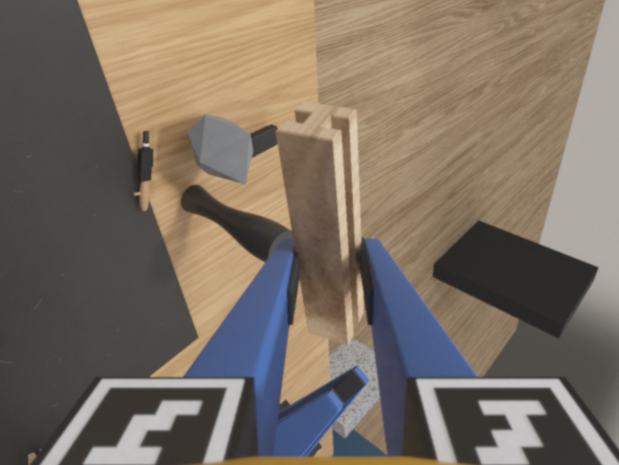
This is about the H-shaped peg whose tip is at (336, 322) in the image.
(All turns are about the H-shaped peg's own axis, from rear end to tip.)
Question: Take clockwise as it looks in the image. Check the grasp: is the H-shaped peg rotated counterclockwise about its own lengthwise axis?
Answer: No
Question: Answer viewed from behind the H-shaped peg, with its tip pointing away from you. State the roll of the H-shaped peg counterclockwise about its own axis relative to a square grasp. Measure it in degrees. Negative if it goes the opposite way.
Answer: -23
